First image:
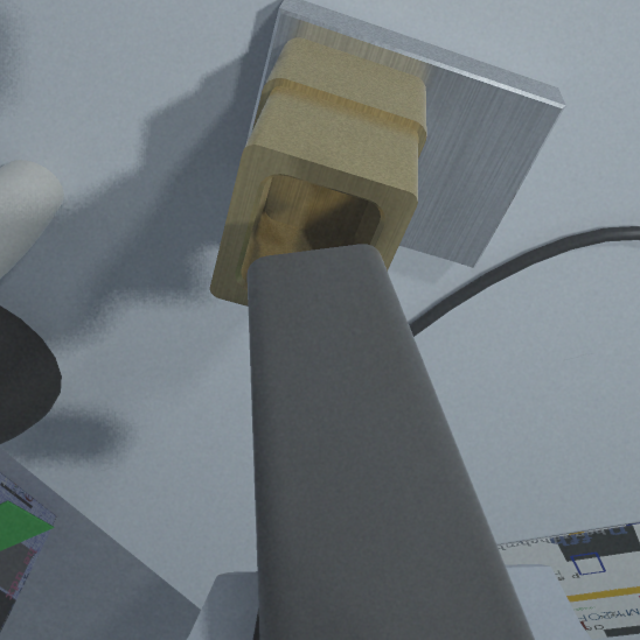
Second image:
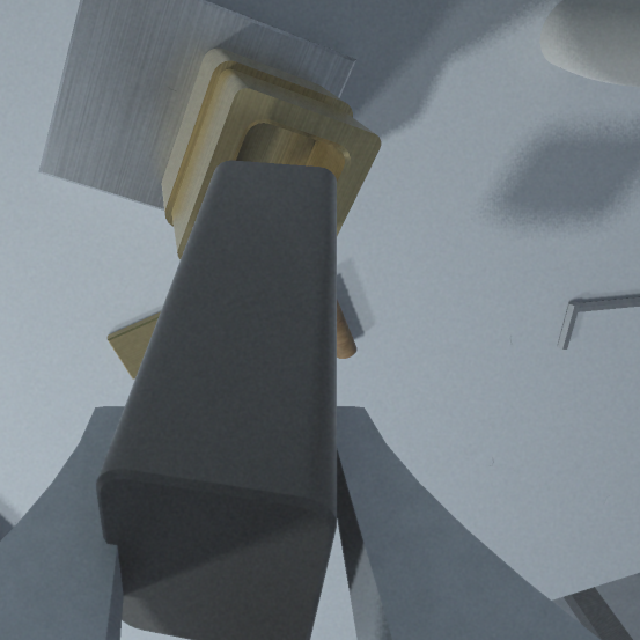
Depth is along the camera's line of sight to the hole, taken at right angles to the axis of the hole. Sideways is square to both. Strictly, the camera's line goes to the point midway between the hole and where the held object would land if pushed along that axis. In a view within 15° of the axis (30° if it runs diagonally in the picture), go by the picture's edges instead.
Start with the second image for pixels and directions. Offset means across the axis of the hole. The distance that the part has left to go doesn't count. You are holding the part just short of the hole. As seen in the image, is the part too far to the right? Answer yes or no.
No
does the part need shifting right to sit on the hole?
yes
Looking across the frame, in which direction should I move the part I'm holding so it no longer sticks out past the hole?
To the right.
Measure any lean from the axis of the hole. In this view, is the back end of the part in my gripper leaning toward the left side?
Yes
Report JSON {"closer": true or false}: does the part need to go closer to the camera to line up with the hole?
{"closer": false}
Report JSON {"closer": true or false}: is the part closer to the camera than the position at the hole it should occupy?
{"closer": true}
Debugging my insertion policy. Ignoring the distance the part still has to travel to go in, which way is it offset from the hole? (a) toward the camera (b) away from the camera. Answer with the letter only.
a
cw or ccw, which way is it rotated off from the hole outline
ccw
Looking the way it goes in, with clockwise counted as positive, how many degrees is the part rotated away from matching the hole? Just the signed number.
-19
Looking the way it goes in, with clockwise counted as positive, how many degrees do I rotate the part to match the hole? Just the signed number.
+19
